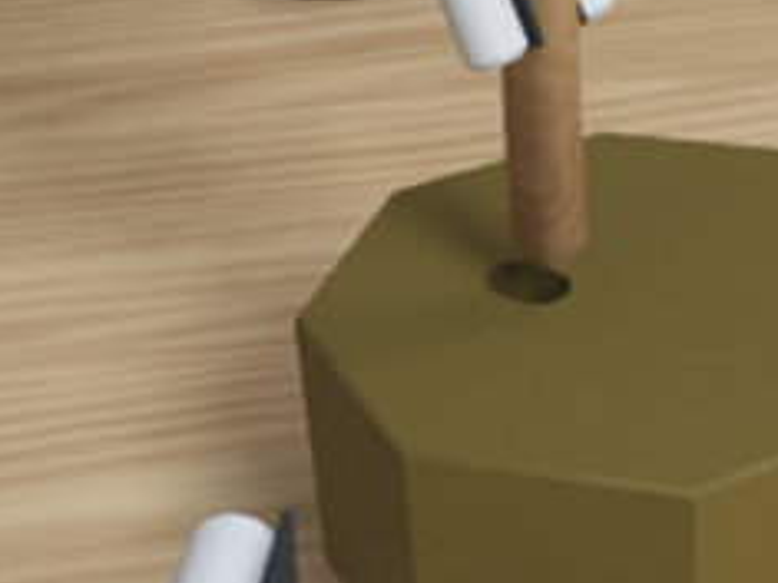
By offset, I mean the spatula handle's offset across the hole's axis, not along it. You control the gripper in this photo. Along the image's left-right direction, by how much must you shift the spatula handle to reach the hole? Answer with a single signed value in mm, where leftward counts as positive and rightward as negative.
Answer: +3.3 mm

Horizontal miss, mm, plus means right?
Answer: 3.3 mm

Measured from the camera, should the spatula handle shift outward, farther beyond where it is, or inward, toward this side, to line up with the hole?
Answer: Outward
